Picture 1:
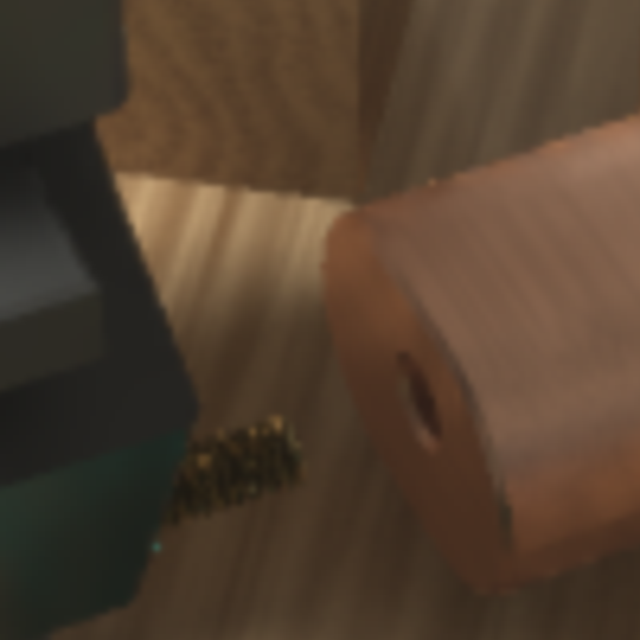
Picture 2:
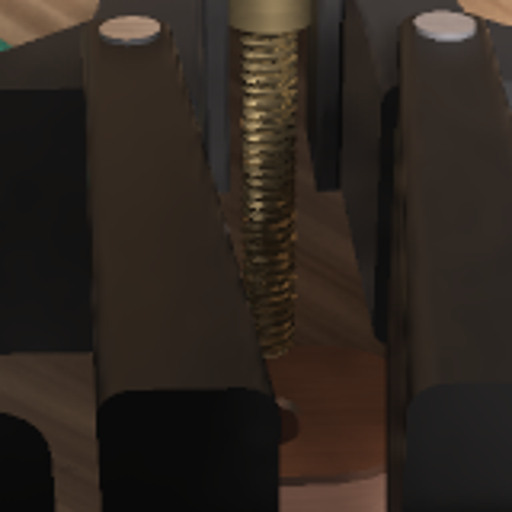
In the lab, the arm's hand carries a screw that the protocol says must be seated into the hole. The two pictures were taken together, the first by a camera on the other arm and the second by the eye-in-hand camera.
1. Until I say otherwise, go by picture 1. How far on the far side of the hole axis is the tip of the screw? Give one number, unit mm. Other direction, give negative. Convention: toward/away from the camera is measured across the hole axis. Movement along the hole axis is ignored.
1
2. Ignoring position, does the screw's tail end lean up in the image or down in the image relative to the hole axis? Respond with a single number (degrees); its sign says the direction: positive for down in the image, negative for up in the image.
-1
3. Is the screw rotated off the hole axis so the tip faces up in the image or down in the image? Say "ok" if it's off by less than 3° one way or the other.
ok
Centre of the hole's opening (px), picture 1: (418,401)
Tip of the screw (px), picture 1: (292,449)
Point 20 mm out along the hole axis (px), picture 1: (178,486)
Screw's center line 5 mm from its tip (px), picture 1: (231,469)
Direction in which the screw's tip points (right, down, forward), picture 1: [0.92, -0.32, 0.25]
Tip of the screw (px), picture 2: (268,342)
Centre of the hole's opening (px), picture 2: (269,420)
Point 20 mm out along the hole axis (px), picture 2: (265,274)
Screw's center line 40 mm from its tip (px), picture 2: (269,15)
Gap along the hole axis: 11 mm
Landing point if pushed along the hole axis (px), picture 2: (271,417)
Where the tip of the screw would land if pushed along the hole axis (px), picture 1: (417,405)
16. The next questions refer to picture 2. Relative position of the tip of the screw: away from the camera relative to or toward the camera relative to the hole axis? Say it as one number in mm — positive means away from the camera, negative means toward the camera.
1
